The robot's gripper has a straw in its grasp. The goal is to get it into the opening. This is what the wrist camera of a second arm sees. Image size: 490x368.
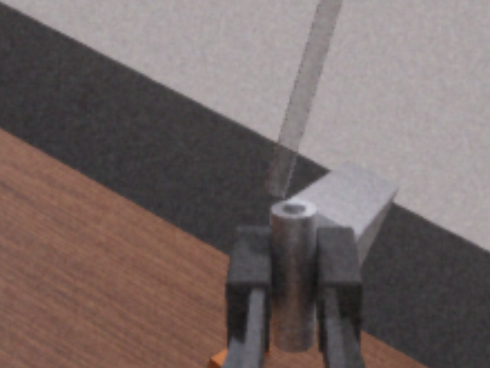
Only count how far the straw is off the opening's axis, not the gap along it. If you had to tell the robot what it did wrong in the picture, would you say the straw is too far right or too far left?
I'd say it's too far left.
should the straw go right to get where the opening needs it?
yes
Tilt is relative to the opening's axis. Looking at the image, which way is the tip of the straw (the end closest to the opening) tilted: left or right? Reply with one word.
left
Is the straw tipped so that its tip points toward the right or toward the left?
Its tip points toward the left.
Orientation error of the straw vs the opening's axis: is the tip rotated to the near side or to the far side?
Near side
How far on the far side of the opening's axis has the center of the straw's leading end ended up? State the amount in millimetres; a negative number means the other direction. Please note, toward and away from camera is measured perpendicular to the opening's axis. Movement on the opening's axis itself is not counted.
5
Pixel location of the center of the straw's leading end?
x=274, y=193
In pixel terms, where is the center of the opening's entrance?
x=294, y=208
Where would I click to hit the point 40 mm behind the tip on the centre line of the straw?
x=318, y=42
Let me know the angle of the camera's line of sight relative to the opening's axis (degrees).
67 degrees
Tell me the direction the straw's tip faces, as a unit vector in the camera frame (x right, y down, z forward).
[-0.28, 0.95, 0.10]
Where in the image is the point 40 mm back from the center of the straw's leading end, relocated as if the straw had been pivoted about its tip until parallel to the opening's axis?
x=272, y=37
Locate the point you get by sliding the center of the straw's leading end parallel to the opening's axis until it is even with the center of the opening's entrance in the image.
x=274, y=200
